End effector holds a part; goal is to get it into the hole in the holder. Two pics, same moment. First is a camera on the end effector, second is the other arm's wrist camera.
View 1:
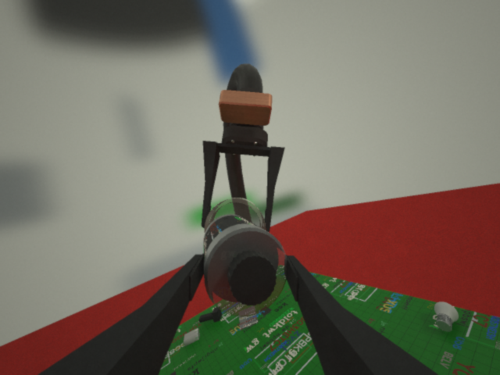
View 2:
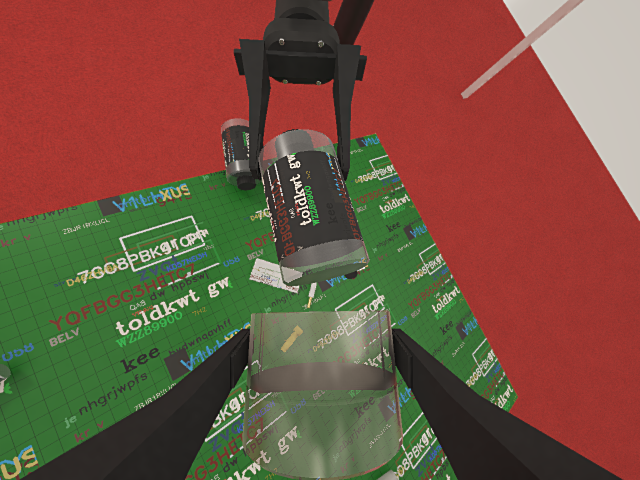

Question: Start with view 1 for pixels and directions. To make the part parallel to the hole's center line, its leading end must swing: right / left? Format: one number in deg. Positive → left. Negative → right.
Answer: -13
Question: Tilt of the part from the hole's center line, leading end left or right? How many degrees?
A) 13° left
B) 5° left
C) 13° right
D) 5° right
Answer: A
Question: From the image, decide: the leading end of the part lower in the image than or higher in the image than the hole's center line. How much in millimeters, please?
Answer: 7.4 mm lower
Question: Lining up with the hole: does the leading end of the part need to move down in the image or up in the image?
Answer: up
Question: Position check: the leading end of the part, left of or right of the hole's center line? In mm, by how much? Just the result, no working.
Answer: 5.3 mm left
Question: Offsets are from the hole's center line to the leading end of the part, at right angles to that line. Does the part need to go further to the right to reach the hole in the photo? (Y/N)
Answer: Y
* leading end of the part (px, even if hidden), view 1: (229, 239)
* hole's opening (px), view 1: (235, 229)
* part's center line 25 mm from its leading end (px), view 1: (232, 245)
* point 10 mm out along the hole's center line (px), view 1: (234, 230)
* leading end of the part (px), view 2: (327, 275)
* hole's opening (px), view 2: (320, 312)
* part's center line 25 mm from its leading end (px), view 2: (318, 239)
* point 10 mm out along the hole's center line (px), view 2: (320, 294)
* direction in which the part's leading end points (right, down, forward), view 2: [0.24, 0.92, -0.29]
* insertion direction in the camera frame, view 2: [0.02, 0.95, -0.32]
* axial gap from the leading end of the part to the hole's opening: 22.5 mm
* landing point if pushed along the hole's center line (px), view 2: (328, 312)
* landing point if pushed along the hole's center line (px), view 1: (230, 235)
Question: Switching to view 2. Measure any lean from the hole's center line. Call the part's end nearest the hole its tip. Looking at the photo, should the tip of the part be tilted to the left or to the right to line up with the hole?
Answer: To the left.
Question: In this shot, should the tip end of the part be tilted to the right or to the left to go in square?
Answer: It should be tilted to the left.
